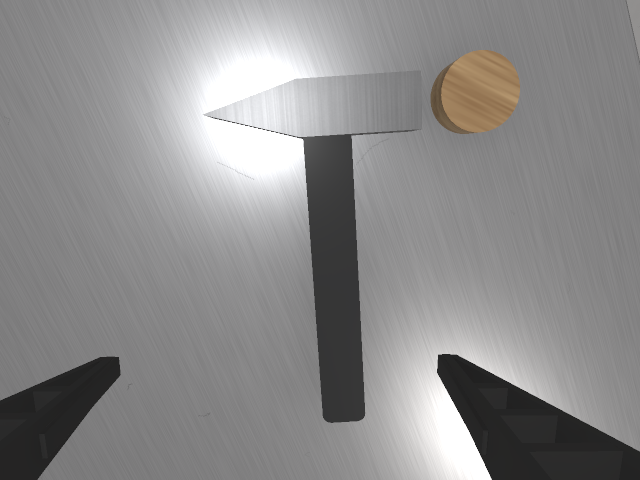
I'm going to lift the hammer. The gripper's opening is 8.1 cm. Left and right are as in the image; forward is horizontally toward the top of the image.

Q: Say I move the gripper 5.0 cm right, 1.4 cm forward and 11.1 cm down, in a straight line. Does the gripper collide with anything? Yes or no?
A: No

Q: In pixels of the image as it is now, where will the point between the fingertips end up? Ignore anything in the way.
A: [398, 232]
